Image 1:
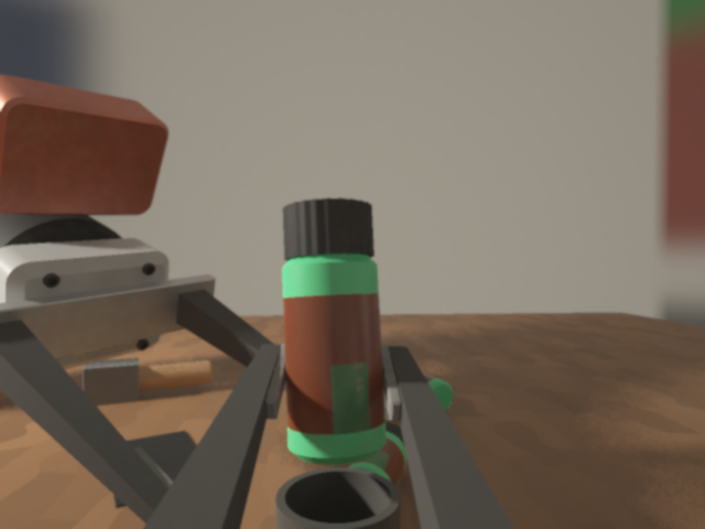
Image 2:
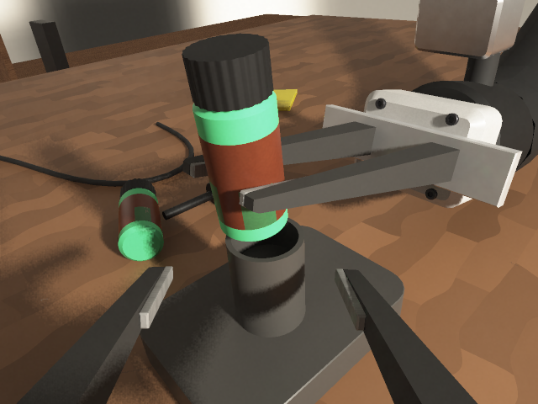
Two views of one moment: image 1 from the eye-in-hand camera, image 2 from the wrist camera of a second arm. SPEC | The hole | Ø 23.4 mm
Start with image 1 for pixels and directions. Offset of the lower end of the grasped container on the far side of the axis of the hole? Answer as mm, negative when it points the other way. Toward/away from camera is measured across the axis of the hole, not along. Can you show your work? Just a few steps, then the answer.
Image 1: lower end at [337, 451], hole at [338, 494]
Image 2: lower end at [254, 222], hole at [264, 236]
Let g be the gap along the axis, d the offset away from image 1's camera, and s the offset to the right in image 1
s ≈ -0.1 mm
In image 1 it looks 8.8 mm out along the axis: 0.9 g + 0.44 d = 8.8
In image 2 it looks -3.0 mm across the axis (right is positive): -0.79 d - 0.62 s = -3.0
Solving: g = 7.9 mm, d = 3.9 mm
Answer: 3.9
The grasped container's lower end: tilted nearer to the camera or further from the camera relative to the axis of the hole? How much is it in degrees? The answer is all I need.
Nearer, 6°
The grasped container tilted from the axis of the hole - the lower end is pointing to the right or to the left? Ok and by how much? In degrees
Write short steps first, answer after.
Lower end at [337, 451]
50 mm back along its center line: [328, 234]
If it were straight, that would be at [338, 232]
The difference has a component of 9.9 px to the left
At about 4.32 px/mm, that's 9.9 / 4.32 = 2.3 mm
Its top leans asin(2.3 / 50) = 3° that way, so its lower end points to the right
Answer: Right, 3°
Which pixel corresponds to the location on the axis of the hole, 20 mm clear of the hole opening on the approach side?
[338, 404]
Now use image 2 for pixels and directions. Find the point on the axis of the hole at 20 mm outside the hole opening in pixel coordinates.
[260, 185]
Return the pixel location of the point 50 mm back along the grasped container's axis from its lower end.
[229, 72]
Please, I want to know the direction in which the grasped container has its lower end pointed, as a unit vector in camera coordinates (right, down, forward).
[0.10, 0.78, 0.61]
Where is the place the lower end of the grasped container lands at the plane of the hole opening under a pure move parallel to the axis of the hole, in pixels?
[256, 241]
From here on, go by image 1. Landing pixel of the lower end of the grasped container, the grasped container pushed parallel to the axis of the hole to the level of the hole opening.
[337, 486]
